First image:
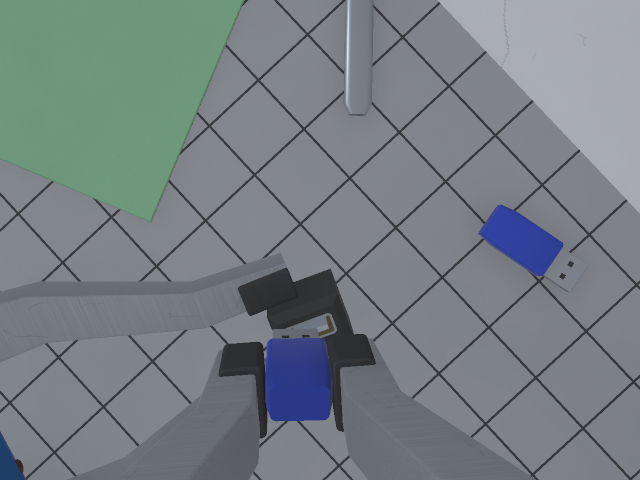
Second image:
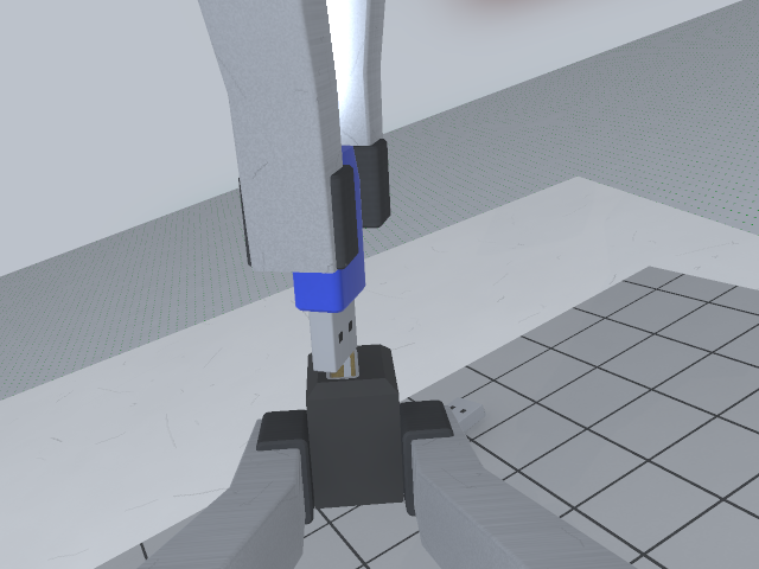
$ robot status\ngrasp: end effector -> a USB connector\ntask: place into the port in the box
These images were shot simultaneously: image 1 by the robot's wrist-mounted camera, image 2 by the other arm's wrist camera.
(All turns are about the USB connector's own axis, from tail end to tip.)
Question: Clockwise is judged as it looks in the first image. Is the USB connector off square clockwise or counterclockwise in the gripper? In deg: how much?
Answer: clockwise, 4°
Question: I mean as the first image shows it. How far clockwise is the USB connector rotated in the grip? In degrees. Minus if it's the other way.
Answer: 4
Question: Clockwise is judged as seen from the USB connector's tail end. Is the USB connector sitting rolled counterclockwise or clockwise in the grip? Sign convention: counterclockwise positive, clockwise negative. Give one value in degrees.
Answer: -4
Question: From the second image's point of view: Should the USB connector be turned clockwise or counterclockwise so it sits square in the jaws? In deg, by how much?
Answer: counterclockwise, 4°
